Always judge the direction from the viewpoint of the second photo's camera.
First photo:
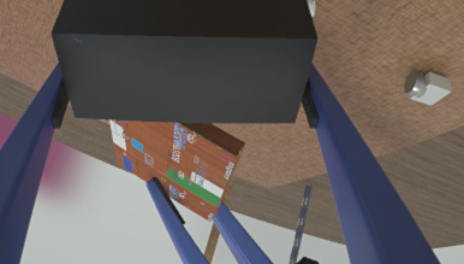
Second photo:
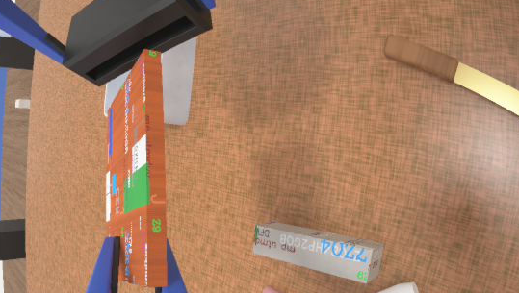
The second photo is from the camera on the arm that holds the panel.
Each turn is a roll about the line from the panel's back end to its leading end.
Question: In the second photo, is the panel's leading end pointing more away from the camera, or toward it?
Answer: away
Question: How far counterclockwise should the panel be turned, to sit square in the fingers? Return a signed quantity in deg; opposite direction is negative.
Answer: 17
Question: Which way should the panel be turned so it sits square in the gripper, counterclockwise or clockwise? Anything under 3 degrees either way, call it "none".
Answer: counterclockwise
